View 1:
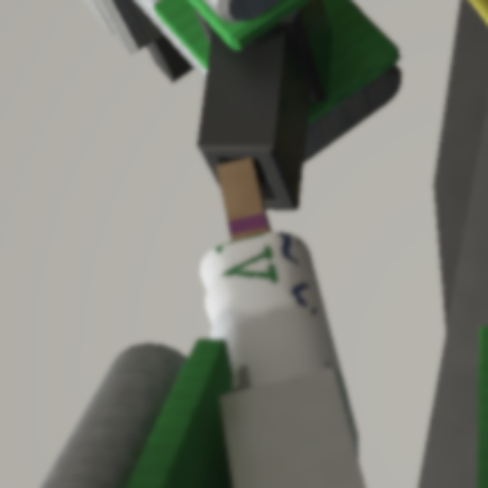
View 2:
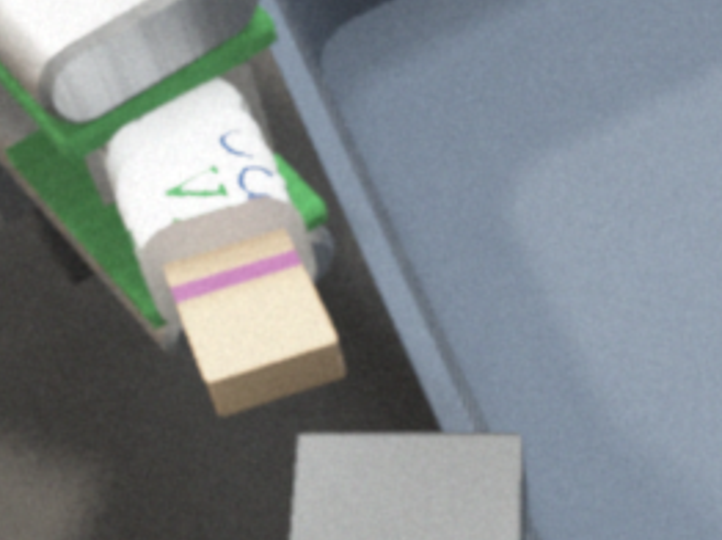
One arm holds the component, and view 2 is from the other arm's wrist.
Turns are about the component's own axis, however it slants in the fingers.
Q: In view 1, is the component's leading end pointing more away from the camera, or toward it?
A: Away
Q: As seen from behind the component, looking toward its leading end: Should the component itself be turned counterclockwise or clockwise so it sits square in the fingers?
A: Clockwise
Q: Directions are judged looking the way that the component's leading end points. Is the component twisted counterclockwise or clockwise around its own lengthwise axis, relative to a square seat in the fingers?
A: Counterclockwise
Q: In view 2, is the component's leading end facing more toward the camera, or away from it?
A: Toward
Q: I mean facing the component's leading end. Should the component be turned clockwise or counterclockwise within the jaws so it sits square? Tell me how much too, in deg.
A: Counterclockwise, 2°
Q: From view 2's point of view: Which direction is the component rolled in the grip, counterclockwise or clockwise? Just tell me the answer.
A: Clockwise
